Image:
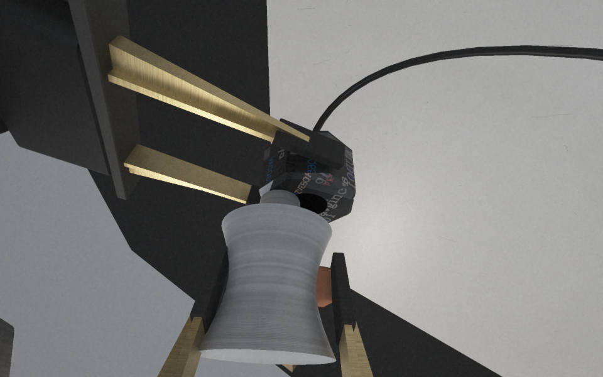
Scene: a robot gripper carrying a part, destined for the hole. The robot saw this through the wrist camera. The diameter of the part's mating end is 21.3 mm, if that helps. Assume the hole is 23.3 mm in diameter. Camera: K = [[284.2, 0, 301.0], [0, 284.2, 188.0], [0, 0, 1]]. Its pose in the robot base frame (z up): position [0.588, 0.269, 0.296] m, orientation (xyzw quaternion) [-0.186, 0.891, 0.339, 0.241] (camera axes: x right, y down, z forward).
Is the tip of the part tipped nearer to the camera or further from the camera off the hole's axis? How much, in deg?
0°

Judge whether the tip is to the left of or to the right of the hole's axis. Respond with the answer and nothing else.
left

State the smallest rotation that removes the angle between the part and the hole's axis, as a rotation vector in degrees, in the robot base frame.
[0, 0, 0]

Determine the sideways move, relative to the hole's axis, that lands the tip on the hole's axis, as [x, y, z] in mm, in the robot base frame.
[-12.0, 1.7, -8.4]

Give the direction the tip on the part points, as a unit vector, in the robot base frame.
[0.55, -0.17, -0.82]

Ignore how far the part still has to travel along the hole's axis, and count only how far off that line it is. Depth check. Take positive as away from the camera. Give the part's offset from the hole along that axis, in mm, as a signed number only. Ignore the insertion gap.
-3.3

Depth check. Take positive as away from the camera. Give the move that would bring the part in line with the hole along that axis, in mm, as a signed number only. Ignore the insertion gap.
+3.3

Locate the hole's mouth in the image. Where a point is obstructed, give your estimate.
(306, 205)

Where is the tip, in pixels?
(280, 200)

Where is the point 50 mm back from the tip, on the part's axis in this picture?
(271, 296)

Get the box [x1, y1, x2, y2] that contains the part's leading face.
[261, 189, 298, 210]

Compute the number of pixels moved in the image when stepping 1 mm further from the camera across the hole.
1.0

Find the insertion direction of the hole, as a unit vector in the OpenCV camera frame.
[0.03, -0.81, 0.58]

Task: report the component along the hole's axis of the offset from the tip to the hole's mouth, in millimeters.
0.2 mm

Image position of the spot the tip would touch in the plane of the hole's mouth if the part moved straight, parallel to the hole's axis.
(280, 200)

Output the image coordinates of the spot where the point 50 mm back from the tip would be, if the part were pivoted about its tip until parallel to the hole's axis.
(271, 296)

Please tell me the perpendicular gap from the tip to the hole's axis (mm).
14.7 mm

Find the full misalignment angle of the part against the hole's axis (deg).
0°
